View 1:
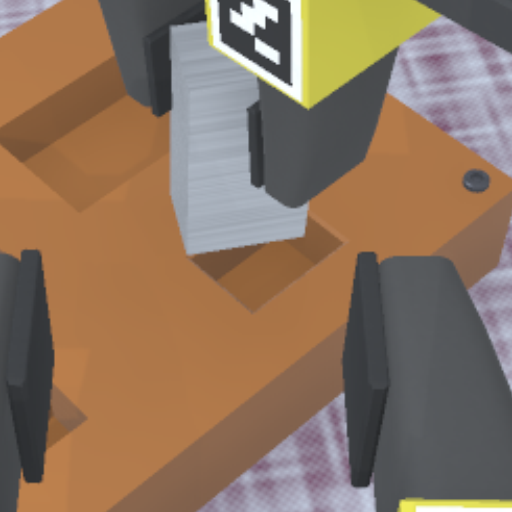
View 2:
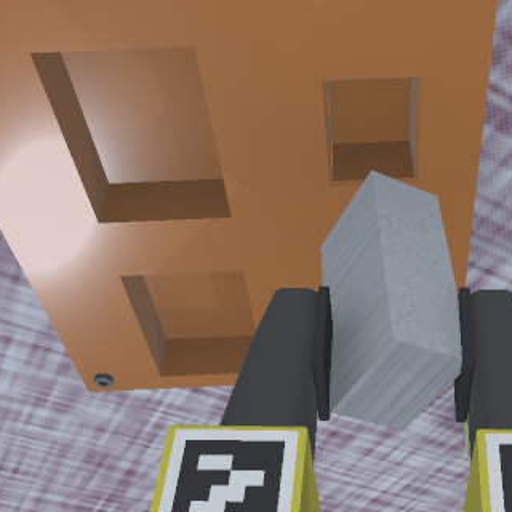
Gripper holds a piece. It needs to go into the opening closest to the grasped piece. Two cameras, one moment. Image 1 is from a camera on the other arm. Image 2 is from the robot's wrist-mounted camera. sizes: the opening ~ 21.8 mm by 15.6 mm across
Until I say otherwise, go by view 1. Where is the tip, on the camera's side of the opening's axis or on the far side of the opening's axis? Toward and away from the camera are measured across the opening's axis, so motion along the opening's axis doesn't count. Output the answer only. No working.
camera's side
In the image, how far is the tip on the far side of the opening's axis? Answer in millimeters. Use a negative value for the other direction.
-5.3
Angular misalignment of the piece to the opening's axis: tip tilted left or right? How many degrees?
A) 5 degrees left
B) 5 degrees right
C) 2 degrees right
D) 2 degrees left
D
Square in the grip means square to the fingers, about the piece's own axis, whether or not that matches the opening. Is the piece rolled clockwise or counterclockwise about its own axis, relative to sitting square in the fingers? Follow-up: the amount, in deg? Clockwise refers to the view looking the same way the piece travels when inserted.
30 degrees clockwise
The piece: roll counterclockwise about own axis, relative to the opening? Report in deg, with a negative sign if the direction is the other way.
-30
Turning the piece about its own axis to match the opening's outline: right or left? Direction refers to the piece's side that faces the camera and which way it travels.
right
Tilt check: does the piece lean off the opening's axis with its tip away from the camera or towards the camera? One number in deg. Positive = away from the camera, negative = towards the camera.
1
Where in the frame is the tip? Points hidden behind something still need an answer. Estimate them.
(236, 214)
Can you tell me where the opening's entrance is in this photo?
(267, 248)
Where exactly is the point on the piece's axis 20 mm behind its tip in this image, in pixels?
(242, 129)
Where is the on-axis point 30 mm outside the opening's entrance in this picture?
(272, 126)
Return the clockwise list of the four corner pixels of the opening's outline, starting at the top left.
(190, 256), (280, 191), (344, 240), (253, 309)
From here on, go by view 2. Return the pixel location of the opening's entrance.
(372, 134)
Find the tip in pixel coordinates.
(377, 222)
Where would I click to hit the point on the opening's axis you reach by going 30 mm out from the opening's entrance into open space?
(381, 251)
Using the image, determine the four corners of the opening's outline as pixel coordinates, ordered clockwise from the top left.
(325, 82), (417, 79), (414, 179), (333, 183)
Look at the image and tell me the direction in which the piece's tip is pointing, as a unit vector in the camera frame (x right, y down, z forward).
[-0.08, -0.77, 0.63]
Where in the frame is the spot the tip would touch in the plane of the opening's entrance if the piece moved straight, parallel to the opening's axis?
(373, 167)
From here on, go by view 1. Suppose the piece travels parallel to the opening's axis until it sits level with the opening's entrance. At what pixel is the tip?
(235, 272)
